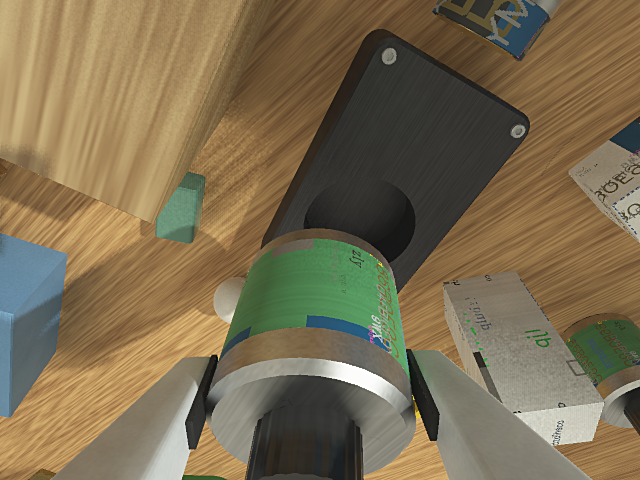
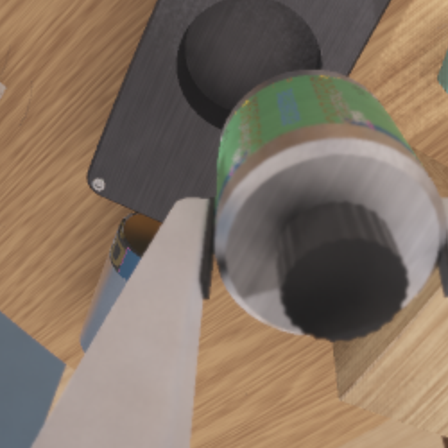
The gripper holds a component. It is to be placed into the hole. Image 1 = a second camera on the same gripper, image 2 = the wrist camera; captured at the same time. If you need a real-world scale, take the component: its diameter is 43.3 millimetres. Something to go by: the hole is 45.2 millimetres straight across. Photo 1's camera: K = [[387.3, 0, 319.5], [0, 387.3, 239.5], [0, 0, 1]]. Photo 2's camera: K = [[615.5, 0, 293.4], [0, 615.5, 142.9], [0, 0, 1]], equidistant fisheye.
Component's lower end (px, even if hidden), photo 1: (320, 285)
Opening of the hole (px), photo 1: (359, 228)
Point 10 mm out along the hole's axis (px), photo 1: (361, 242)
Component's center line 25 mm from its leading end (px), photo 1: (315, 354)
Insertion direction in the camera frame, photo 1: [-0.01, -0.56, 0.83]
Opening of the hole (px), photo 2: (248, 67)
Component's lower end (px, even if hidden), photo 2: (307, 151)
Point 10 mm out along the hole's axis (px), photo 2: (247, 77)
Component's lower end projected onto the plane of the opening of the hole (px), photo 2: (301, 92)
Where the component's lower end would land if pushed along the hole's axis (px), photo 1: (319, 211)
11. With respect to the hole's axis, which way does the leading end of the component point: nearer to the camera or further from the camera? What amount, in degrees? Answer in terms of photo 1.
0°
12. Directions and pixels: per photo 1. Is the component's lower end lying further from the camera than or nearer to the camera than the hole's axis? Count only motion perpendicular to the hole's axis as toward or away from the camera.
Nearer
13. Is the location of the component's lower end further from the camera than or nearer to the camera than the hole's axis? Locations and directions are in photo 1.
Nearer
